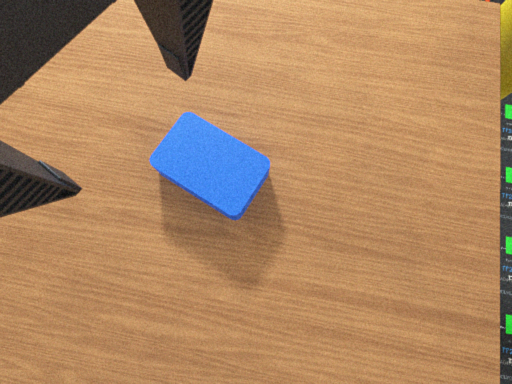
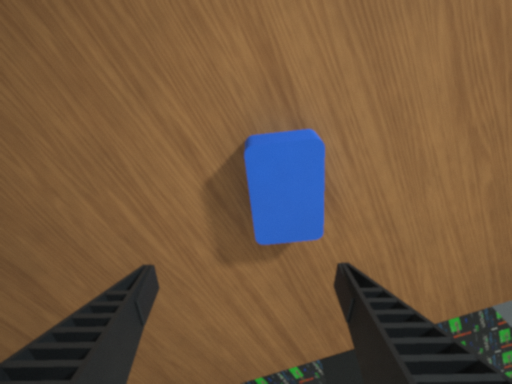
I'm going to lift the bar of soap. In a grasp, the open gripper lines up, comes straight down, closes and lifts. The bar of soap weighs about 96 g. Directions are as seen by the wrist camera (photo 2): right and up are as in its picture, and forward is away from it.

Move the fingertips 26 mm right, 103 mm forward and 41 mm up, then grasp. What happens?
It's held firmly, and lifts cleanly.

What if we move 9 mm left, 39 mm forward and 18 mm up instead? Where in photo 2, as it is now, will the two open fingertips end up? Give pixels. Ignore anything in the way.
[167, 222] and [298, 221]

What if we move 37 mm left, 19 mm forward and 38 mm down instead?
[95, 341] and [247, 339]

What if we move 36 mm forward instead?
[181, 255] and [315, 254]

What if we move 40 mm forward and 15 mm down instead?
[183, 279] and [314, 278]
